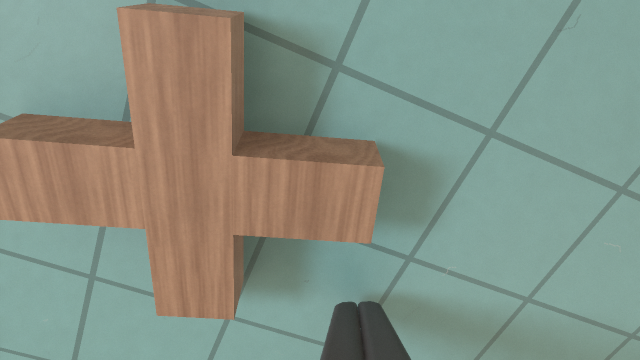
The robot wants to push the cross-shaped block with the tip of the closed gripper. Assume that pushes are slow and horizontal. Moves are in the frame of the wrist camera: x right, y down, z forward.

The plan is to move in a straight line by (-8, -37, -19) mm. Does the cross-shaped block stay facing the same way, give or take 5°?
No

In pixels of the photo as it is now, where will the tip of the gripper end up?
(329, 180)

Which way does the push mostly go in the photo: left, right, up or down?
up

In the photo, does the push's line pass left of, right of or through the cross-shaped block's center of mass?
Right of it

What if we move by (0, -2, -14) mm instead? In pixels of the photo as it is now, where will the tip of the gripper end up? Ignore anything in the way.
(362, 323)

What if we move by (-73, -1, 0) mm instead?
(98, 309)
